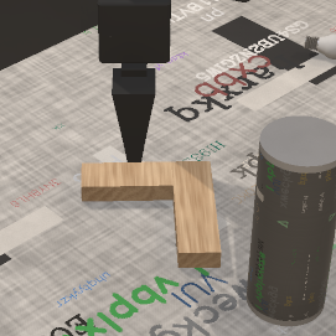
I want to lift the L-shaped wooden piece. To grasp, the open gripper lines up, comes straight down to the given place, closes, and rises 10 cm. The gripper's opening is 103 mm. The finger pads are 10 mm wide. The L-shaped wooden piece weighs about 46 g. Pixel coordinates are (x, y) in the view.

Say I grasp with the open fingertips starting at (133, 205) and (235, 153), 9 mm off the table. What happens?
It's held firmly, and lifts cleanly.
